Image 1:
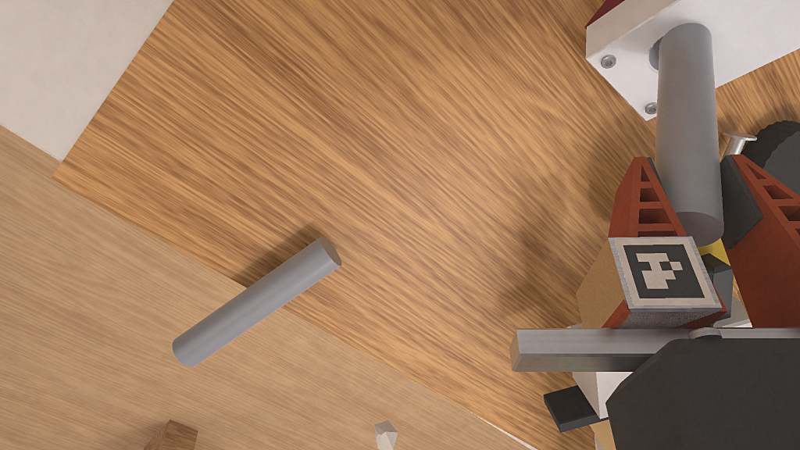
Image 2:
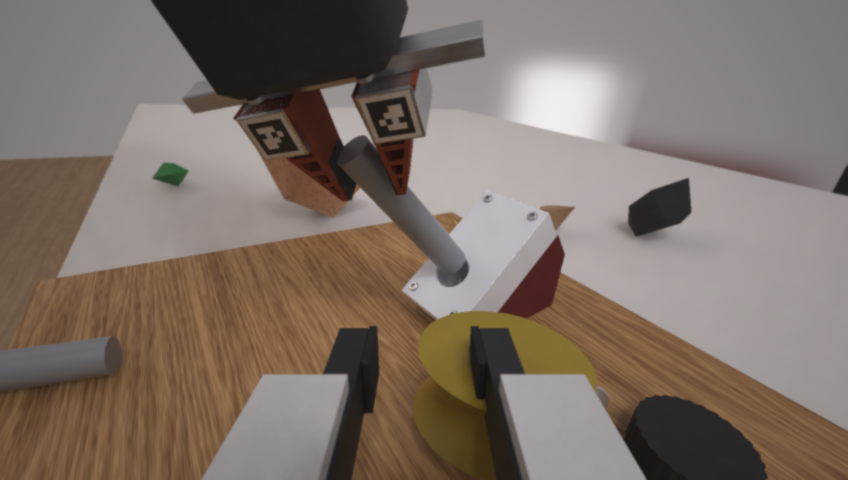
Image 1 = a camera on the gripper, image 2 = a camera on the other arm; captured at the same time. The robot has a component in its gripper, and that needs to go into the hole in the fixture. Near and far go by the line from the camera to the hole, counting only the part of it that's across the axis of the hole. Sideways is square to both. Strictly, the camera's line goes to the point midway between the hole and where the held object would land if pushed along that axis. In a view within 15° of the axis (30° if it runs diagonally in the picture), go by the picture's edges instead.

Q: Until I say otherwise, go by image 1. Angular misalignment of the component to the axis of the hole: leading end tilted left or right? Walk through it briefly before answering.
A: Leading end at (684, 43)
50 mm back along its center line: (685, 150)
If it were straight, that would be at (701, 157)
The difference has a component of 14.7 px left
At about 4.38 px/mm, that's 14.7 / 4.38 = 3.4 mm
Its rear end leans asin(3.4 / 50) = 4° that way, so its leading end points right
Answer: right
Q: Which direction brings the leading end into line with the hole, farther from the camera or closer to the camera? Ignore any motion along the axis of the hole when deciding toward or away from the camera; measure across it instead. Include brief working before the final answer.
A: Image 1: leading end at (684, 43), hole at (676, 54)
Image 2: leading end at (452, 261), hole at (452, 271)
Let g be the gap along the axis, d the offset away from image 1's camera, and s the offset to the right in image 1
s ≈ 2.7 mm
In image 1 it looks -2.5 mm out along the axis: 0.62 g + 0.78 d - 0.01 s = -2.5
In image 2 it looks 3.9 mm out along the axis: 0.63 g - 0.77 d - 0.07 s = 3.9
Solving: g = 1.3 mm, d = -4.2 mm
Answer: farther
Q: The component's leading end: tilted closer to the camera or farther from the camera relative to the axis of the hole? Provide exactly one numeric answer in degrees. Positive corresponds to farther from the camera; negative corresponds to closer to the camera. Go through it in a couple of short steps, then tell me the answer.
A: Leading end at (684, 43)
50 mm back along its center line: (685, 150)
If it were straight, that would be at (701, 157)
The difference has a component of 8.9 px closer to the camera
At about 2.39 px/mm, that's 8.9 / 2.39 = 3.7 mm
Its rear end leans asin(3.7 / 50) = 4° that way, so its leading end points farther from the camera
Answer: +4
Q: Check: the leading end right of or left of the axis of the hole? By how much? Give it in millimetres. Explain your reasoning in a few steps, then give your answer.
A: Leading end at (684, 43), hole at (676, 54)
Gap along the axis ≈ 1.3 mm
Pushed straight in, it lands at (684, 41)
Its miss has a component of 9.7 px right
Scale that way ≈ 3.6 px/mm
Offset = 9.7 / 3.6 = 2.7 mm
Answer: 2.7 mm right
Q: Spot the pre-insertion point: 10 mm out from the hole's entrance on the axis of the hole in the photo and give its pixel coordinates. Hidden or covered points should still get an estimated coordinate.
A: (679, 73)
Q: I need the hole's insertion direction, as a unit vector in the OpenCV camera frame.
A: [0.23, -0.83, 0.51]
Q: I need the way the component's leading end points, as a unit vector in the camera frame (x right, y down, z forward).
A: [0.32, -0.79, 0.52]
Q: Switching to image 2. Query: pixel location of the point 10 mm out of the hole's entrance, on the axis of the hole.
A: (443, 260)
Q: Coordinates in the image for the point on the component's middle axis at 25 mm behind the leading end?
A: (425, 232)
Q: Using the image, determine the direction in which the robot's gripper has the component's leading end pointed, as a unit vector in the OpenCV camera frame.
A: [0.52, 0.56, 0.64]
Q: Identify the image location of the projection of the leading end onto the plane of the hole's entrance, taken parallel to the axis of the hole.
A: (453, 262)
